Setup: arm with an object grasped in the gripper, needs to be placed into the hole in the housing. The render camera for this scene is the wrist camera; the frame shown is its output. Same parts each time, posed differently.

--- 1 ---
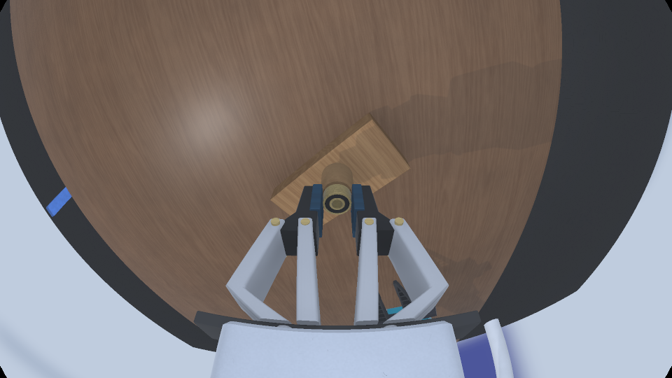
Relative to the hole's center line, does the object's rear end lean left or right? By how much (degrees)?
0.0°
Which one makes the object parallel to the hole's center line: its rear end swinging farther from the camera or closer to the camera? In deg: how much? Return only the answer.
0.0°
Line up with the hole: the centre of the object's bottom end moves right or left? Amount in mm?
0.0 mm
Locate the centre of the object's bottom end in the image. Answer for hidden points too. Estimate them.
[337, 195]

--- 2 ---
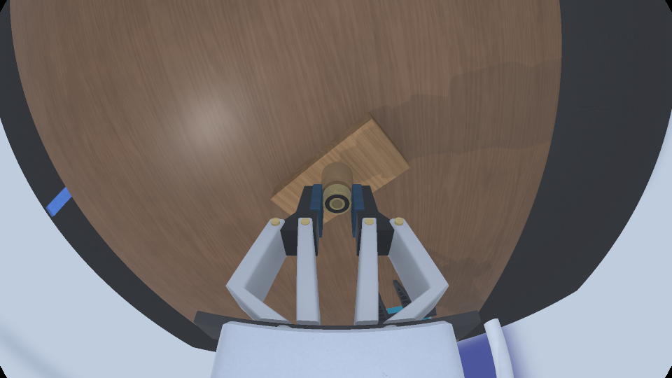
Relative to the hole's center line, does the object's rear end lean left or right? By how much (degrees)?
Right, 0.1°
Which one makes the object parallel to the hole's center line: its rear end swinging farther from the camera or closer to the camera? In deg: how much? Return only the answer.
0.0°
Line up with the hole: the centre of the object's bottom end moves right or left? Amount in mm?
0.0 mm
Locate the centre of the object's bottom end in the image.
[337, 195]

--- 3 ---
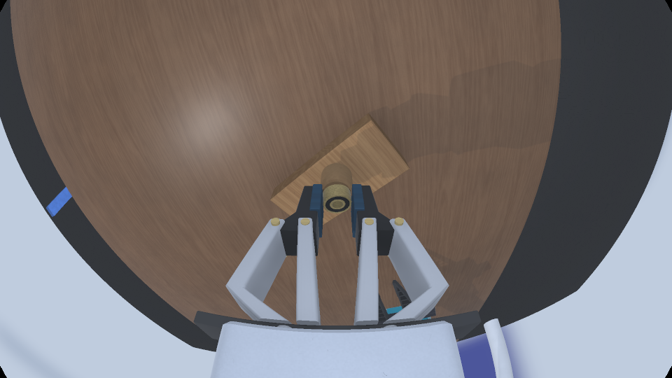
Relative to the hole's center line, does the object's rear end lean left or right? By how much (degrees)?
Right, 4.3°
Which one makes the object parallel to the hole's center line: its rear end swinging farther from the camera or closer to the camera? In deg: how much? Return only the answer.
Closer, 10.0°
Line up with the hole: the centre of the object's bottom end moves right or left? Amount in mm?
0.0 mm
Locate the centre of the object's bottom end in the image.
[336, 194]

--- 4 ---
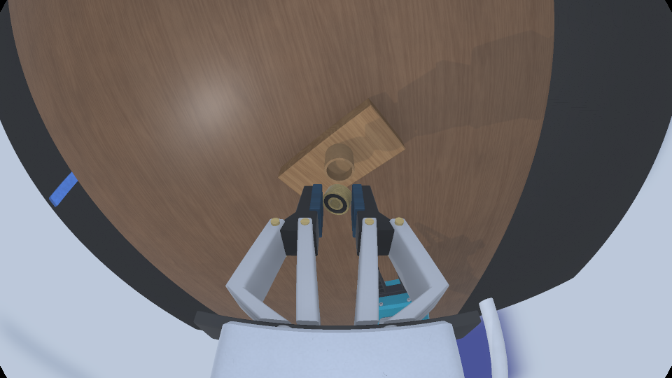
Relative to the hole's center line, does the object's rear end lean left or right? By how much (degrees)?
Left, 18.7°
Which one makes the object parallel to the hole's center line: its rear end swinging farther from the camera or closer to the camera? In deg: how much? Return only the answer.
Farther, 5.7°
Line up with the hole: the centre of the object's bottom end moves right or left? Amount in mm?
0.0 mm
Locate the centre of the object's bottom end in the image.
[339, 195]

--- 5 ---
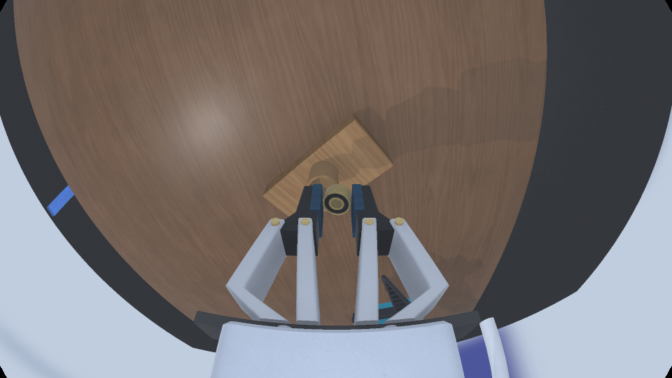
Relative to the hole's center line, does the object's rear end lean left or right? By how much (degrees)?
Left, 10.1°
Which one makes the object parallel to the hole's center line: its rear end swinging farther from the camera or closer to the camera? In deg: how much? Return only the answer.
Farther, 3.0°
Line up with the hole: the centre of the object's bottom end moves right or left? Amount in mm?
Left, 11.0 mm
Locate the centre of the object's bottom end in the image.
[338, 196]

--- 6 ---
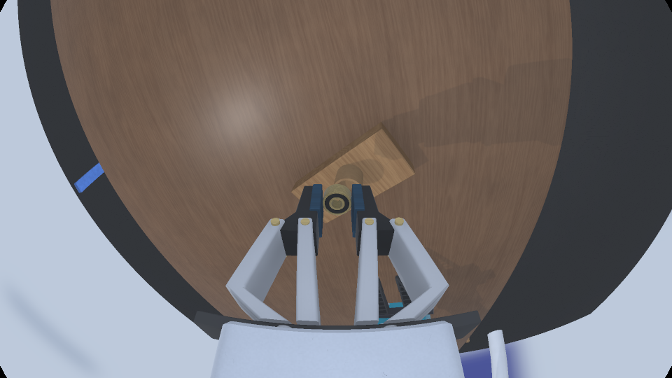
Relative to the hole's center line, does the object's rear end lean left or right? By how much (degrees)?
Right, 3.7°
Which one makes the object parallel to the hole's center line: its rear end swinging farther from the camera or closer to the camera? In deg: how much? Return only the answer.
Farther, 5.6°
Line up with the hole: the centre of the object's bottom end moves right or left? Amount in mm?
Right, 6.0 mm
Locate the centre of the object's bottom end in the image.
[337, 196]

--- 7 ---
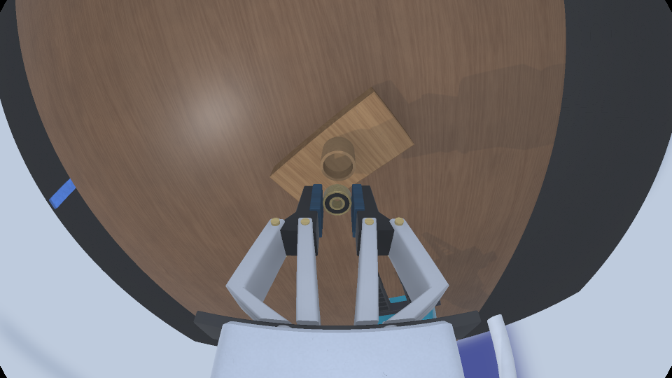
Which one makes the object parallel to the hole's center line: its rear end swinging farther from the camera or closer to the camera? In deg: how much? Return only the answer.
Farther, 7.5°
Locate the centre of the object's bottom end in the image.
[337, 196]

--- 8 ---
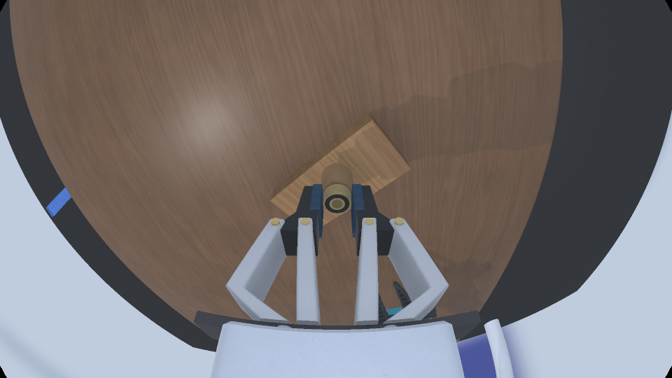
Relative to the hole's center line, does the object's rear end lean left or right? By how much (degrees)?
0.0°
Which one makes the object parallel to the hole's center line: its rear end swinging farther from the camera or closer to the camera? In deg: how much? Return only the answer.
0.0°
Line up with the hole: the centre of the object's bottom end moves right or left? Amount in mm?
0.0 mm
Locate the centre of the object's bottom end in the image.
[337, 195]
